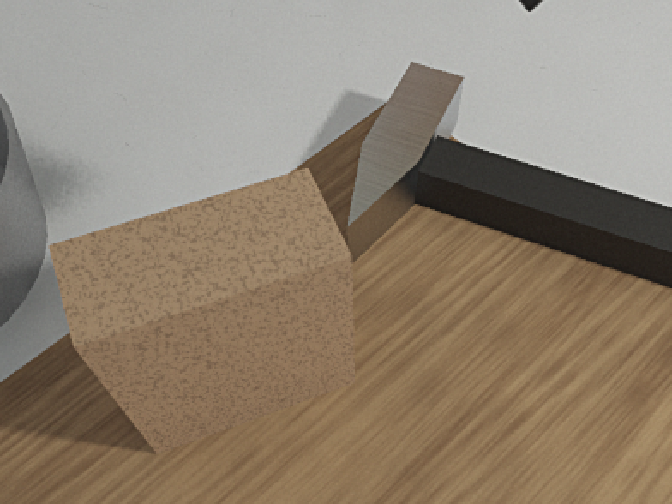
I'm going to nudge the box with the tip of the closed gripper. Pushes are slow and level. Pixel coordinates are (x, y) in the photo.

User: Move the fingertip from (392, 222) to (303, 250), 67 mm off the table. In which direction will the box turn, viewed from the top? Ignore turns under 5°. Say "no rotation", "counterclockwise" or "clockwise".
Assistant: no rotation
